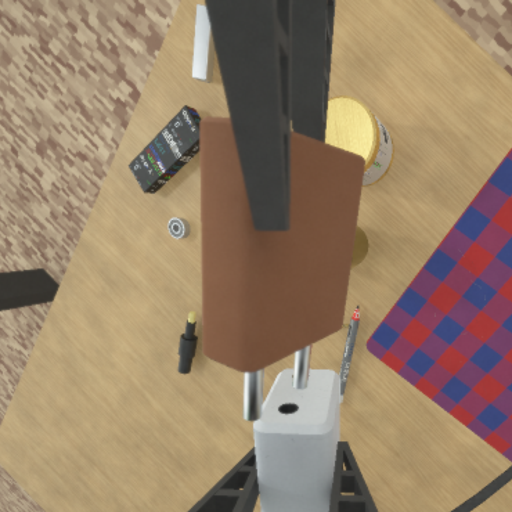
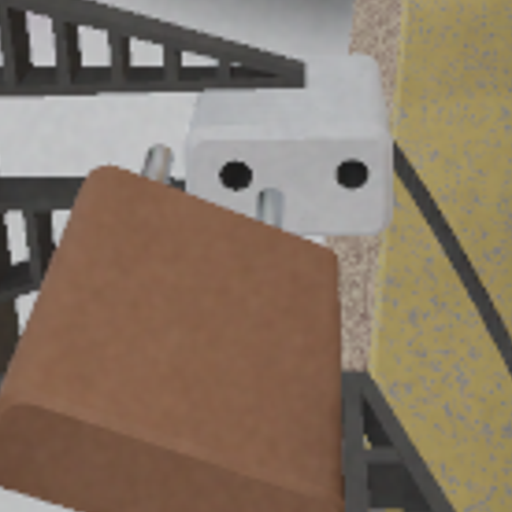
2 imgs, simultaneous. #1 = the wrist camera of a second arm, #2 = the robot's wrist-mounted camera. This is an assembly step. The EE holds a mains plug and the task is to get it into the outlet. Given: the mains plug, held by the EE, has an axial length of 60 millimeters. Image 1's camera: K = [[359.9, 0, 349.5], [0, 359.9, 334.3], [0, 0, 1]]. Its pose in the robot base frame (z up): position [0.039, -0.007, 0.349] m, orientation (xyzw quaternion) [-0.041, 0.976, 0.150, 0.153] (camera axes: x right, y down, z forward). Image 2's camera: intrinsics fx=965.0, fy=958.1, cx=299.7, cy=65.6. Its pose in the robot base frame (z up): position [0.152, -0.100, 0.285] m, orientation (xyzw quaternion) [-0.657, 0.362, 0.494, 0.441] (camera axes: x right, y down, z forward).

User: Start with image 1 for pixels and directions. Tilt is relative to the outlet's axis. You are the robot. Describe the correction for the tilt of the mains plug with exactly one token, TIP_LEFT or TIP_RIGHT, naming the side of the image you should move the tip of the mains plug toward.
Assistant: TIP_RIGHT

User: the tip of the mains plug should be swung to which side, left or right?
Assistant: right

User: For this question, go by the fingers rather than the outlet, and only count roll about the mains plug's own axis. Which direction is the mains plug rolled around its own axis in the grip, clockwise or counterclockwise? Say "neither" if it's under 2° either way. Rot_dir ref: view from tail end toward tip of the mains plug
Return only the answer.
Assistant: clockwise

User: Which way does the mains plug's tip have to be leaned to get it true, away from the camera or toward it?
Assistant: Toward

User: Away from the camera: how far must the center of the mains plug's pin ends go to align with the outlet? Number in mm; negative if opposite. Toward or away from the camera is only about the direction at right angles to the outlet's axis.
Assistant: 11.4

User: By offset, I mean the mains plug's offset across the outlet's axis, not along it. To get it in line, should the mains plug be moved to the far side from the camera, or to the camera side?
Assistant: To the far side from the camera, 11.4 mm.

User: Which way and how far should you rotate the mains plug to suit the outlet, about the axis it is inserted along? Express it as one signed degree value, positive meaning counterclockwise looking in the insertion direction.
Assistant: +26°

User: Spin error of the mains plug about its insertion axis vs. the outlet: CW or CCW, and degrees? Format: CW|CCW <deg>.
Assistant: CW 26

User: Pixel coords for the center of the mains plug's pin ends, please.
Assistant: [278, 400]

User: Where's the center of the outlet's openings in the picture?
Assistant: [294, 390]

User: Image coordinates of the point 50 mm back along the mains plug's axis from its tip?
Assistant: [293, 195]

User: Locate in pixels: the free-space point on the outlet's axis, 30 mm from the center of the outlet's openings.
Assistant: [290, 291]

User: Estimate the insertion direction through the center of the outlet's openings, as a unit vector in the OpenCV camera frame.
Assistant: [-0.02, 0.93, 0.35]

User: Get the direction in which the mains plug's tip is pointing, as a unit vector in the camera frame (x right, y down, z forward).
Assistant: [-0.14, 0.92, 0.36]

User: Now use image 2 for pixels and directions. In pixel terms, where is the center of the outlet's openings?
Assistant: [293, 175]

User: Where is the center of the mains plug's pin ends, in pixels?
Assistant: [216, 175]

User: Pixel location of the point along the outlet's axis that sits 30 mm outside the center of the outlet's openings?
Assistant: [289, 273]

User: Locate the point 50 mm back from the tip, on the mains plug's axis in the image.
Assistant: [174, 417]

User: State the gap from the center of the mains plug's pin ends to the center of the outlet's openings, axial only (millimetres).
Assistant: 4.0 mm

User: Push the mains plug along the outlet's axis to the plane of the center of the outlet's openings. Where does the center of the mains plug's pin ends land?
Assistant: [218, 165]

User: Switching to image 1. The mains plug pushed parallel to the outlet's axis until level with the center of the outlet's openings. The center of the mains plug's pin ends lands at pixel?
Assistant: [278, 413]

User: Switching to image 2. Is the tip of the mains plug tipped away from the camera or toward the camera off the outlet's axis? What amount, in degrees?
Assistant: toward, 7°

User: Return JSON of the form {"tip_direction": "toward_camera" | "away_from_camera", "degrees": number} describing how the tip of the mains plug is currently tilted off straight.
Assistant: {"tip_direction": "toward_camera", "degrees": 7}
